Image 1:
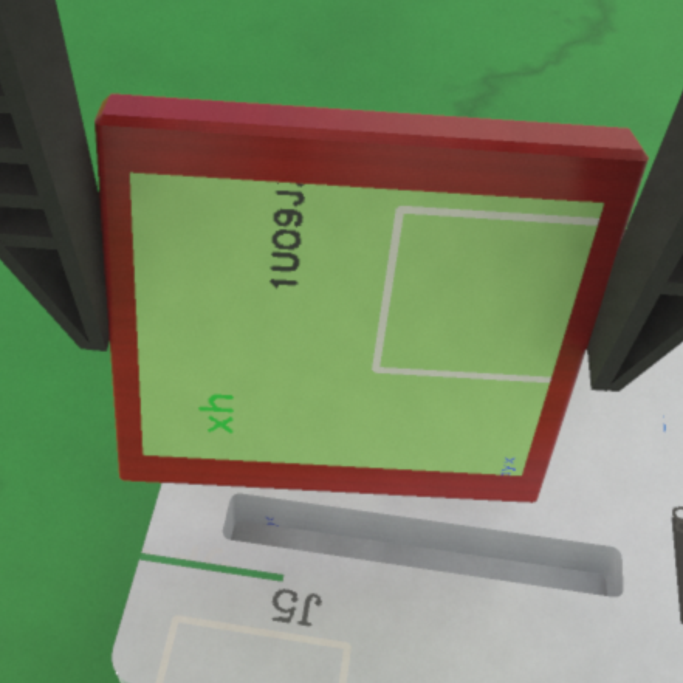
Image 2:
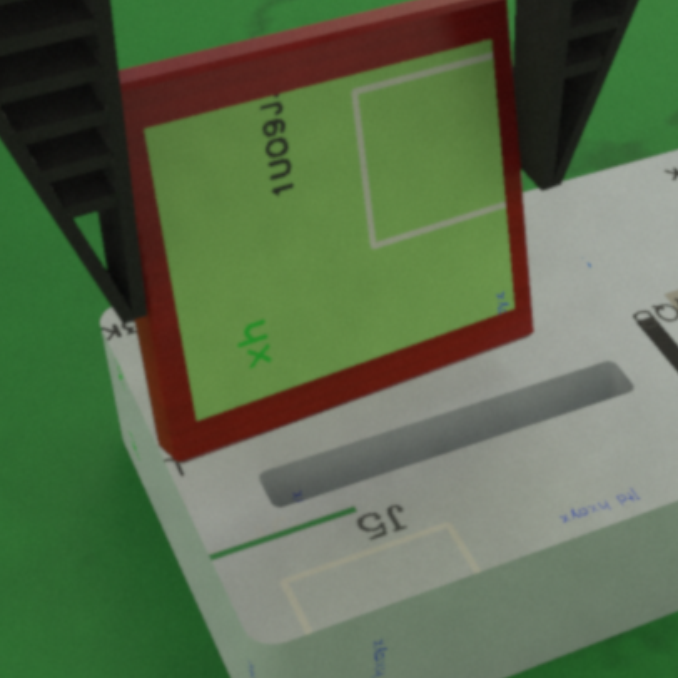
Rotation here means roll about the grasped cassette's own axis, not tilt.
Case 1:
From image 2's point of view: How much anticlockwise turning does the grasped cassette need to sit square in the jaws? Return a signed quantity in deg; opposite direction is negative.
-4.7
